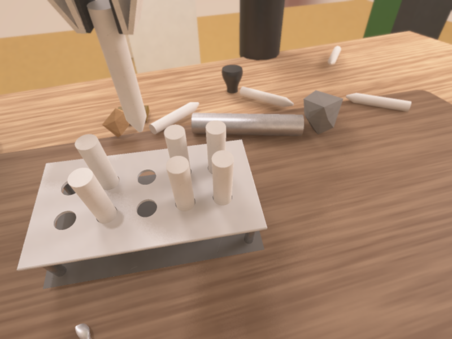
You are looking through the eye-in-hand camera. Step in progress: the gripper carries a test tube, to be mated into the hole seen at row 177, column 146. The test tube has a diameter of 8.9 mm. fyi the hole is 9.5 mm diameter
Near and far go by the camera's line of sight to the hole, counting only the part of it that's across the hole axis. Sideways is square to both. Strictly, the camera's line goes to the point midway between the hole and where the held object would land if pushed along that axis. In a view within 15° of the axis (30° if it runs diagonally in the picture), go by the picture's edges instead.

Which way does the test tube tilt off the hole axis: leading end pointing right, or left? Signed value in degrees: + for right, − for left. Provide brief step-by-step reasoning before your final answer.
Leading end at (140, 130)
50 mm back along its center line: (105, 16)
If it were straight, that would be at (103, 19)
The difference has a component of 3.1 px right
At about 3.23 px/mm, that's 3.1 / 3.23 = 1.0 mm
Its back end leans asin(1.0 / 50) = 1° that way, so its leading end points left
Final answer: -1
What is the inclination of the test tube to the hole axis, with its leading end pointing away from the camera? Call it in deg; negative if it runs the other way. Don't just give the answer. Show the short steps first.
If it were straight, the test tube would be seen about 47° from end-on
It's seen about 50° from end-on
Its back end leans 50 - 47 = 3° farther from the camera, so its leading end points closer to the camera
Final answer: -3
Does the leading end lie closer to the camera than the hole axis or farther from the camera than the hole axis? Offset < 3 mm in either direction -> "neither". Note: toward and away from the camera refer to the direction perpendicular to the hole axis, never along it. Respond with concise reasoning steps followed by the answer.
Leading end at (140, 130), hole at (146, 177)
Gap along the axis ≈ 22.4 mm
Pushed straight in, it lands at (150, 160)
Its miss has a component of 14.6 px farther from the camera
Scale that way ≈ 1.49 px/mm
Offset = 14.6 / 1.49 = 9.8 mm
Final answer: farther
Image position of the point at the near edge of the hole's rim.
(149, 184)
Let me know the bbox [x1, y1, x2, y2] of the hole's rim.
[137, 169, 156, 184]
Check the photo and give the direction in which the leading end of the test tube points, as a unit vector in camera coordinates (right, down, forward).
[-0.02, 0.64, 0.76]
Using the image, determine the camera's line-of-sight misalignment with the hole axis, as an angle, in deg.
38
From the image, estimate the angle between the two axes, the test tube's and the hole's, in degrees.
3
